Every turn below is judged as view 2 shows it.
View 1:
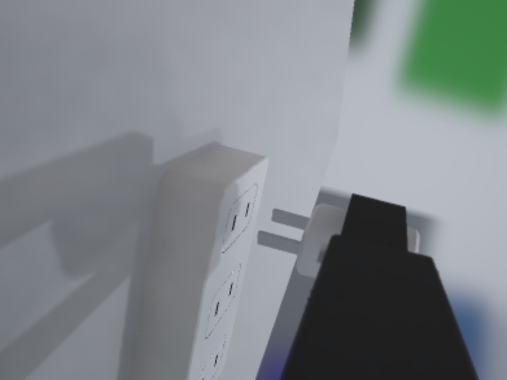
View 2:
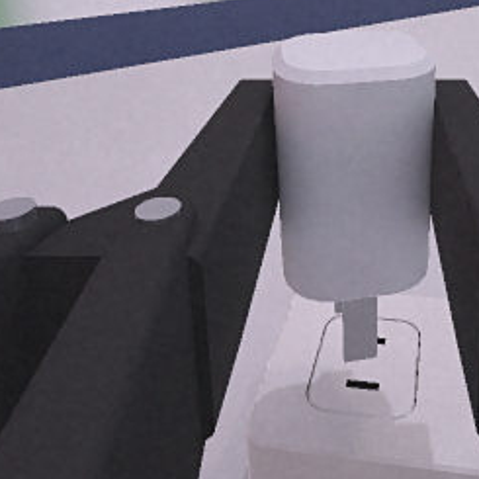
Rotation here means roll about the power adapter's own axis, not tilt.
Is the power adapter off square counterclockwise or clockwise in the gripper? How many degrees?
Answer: 10.5° counterclockwise
